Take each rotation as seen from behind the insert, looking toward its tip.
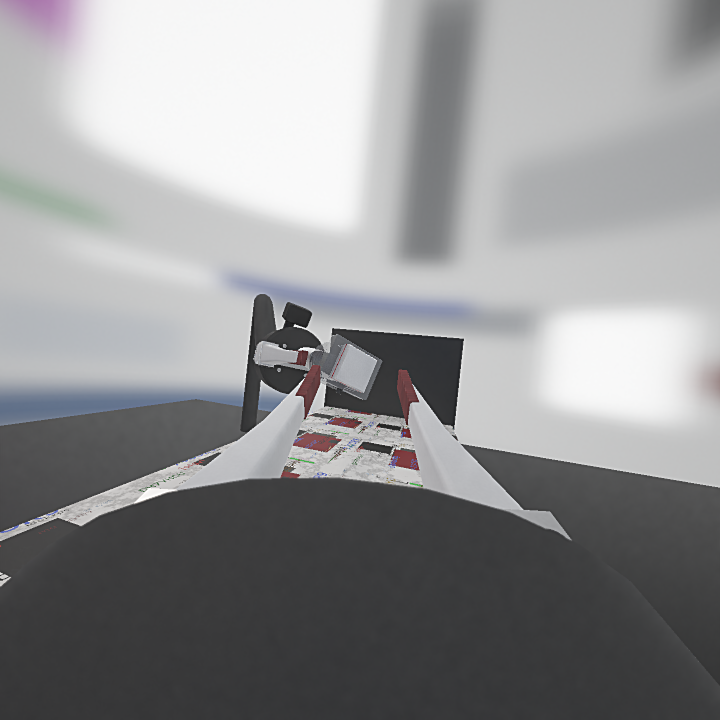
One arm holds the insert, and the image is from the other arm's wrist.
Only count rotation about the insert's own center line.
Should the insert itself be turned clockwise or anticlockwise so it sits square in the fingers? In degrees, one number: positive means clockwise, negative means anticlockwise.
13.3
